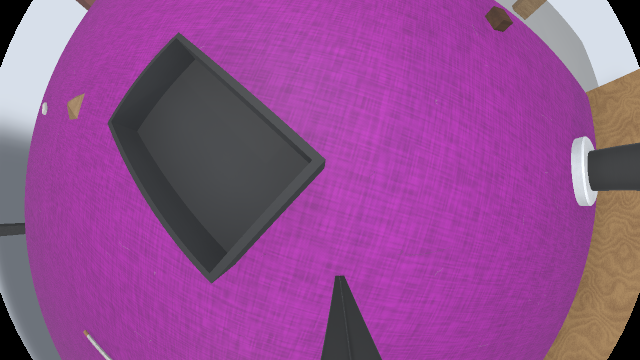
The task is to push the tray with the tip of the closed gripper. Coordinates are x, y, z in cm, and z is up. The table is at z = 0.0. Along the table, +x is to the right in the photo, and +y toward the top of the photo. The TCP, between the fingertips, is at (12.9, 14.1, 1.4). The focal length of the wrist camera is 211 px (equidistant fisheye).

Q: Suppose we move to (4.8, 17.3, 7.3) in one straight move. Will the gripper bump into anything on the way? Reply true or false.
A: false

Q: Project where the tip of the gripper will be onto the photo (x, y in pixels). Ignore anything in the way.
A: (113, 235)

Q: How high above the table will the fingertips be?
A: 7.3 cm

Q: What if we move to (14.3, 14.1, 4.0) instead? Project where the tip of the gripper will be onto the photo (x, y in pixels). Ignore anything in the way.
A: (376, 305)

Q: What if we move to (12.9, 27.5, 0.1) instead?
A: (335, 61)

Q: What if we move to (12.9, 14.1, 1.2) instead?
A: (338, 282)
